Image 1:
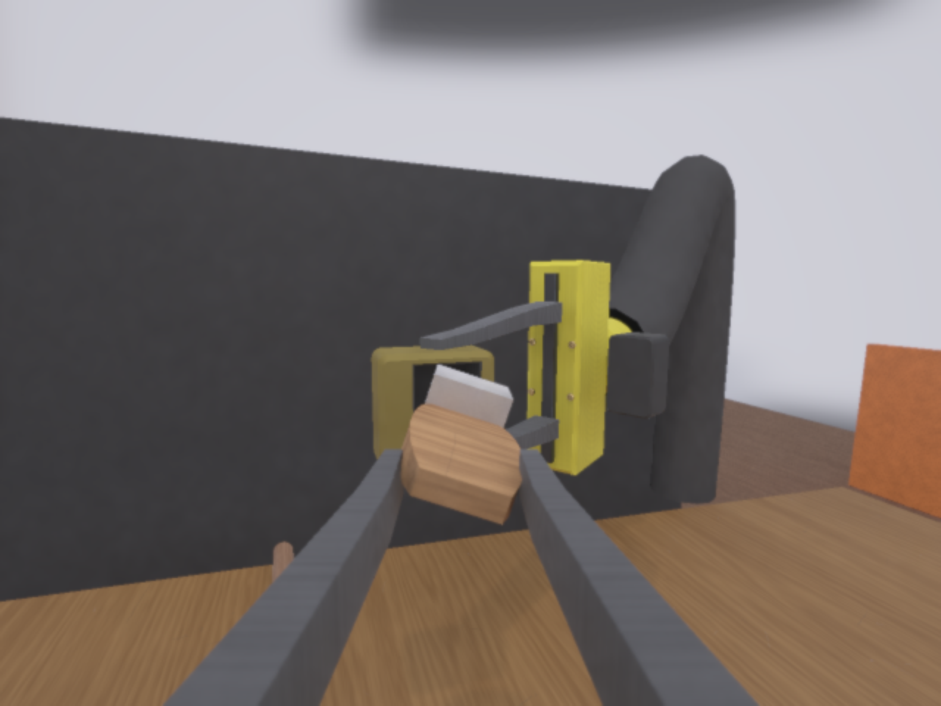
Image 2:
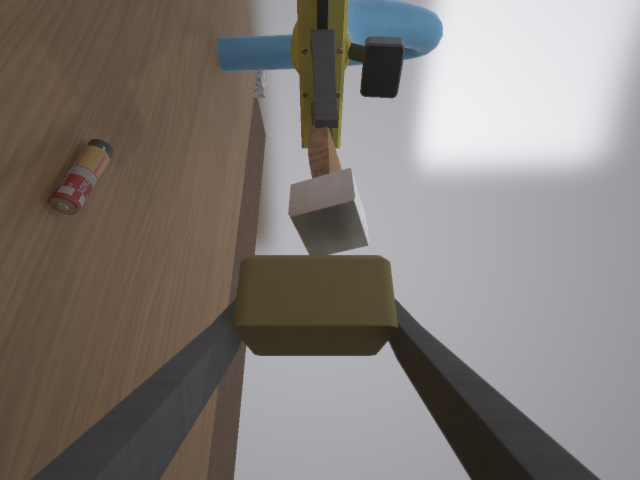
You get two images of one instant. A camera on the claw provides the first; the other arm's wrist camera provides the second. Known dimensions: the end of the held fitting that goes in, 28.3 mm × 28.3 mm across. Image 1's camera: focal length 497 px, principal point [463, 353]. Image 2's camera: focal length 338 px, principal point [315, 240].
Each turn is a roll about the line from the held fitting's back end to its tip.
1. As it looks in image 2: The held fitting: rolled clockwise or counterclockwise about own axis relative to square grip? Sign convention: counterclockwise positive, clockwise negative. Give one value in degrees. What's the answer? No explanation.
18.4
